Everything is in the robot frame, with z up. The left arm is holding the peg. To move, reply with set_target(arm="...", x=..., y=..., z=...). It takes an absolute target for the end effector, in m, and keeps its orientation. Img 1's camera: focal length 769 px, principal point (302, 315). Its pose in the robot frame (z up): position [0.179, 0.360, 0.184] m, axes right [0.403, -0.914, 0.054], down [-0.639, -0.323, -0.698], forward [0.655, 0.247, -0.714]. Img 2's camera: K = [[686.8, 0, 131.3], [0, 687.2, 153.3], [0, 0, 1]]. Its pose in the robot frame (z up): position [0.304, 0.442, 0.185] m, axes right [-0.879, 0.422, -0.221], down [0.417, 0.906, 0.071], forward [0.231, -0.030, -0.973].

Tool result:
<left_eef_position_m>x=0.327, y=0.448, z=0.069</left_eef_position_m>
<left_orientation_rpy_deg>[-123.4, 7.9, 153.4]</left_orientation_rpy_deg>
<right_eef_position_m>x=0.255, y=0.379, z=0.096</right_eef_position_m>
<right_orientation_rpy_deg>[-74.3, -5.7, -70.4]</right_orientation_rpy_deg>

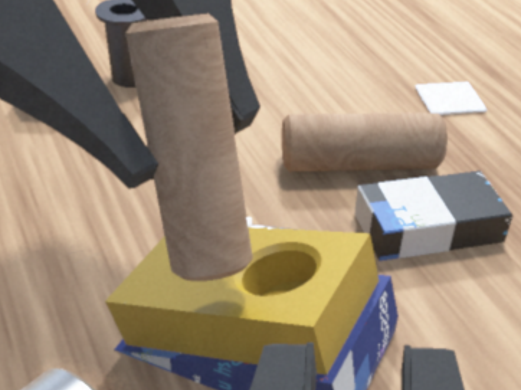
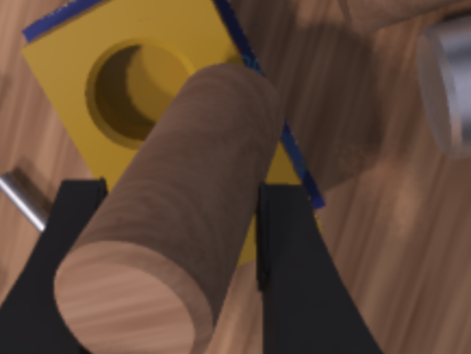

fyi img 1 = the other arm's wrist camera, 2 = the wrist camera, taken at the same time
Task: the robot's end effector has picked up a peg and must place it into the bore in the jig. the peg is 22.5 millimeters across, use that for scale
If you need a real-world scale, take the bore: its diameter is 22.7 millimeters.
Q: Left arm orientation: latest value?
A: [-123.4, 7.9, 153.4]
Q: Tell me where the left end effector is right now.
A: x=0.327, y=0.448, z=0.069
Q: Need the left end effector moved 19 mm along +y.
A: set_target(arm="left", x=0.327, y=0.467, z=0.069)
